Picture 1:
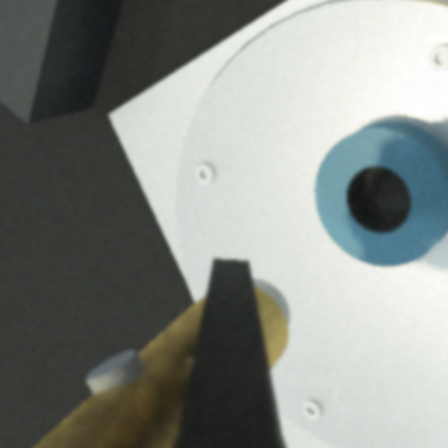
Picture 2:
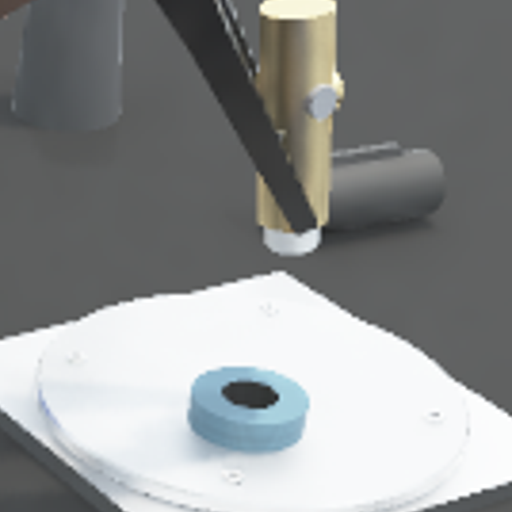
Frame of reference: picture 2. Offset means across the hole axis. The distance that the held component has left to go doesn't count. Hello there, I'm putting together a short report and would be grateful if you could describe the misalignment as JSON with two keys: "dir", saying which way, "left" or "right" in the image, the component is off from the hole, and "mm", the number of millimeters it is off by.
{"dir": "right", "mm": 3.1}
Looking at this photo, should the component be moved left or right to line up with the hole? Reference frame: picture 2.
It should be moved left.
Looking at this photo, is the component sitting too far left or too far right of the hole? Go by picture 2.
It's sitting too far right.
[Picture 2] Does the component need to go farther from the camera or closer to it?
Closer to the camera, by 10.7 mm.
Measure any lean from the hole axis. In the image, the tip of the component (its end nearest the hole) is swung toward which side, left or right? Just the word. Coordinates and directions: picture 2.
right
